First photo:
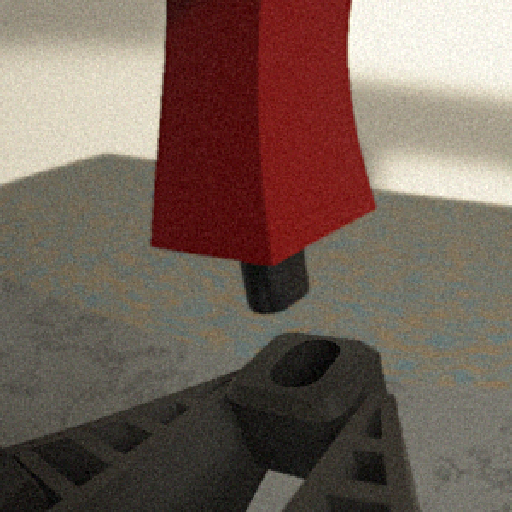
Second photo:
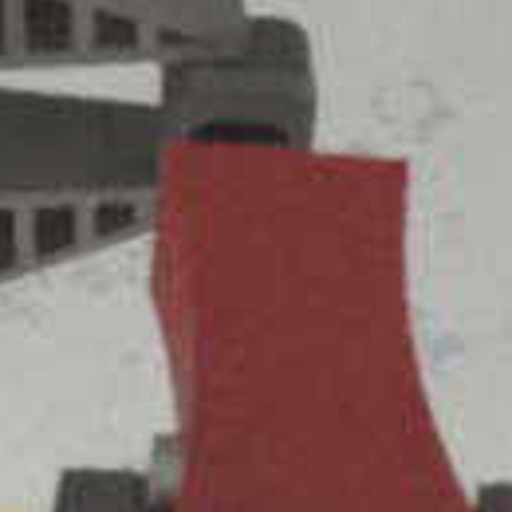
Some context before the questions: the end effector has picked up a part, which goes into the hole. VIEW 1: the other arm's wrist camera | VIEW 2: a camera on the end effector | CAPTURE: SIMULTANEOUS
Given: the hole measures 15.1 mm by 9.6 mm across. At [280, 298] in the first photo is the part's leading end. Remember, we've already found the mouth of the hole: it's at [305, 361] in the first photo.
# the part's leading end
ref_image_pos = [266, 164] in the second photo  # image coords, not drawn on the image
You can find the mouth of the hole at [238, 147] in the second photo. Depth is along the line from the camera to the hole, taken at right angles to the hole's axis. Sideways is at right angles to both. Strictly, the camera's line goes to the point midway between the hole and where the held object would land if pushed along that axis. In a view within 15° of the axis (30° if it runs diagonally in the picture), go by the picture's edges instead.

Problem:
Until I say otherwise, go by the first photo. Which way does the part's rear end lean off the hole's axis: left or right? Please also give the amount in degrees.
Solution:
right, 1°

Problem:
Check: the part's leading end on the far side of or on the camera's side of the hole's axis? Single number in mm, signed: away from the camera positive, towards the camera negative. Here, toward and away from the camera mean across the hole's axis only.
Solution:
5.5

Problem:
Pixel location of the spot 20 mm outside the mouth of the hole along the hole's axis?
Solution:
[281, 243]

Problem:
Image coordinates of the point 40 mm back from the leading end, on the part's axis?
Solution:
[259, 45]

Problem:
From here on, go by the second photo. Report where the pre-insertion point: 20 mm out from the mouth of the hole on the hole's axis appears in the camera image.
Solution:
[243, 243]

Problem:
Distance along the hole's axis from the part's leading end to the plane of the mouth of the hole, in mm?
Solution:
9.4 mm

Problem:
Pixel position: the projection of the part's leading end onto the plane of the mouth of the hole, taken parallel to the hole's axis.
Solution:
[263, 122]

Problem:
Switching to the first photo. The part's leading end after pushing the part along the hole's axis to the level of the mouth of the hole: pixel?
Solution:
[291, 348]
